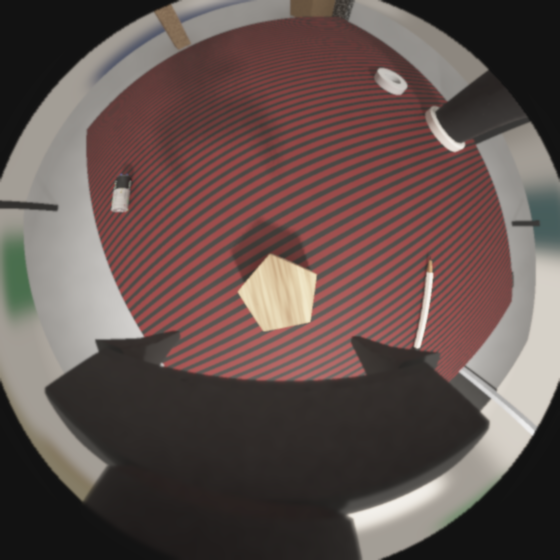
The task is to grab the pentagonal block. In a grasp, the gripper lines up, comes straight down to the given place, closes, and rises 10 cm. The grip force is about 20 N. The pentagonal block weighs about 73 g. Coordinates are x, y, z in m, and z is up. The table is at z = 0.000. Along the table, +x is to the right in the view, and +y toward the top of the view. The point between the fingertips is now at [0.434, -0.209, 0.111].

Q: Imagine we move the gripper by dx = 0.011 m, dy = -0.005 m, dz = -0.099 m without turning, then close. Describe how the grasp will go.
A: It's held firmly, and lifts cleanly.

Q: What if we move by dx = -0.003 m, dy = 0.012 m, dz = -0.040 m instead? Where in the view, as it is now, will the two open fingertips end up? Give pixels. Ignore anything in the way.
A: [201, 297] and [330, 299]
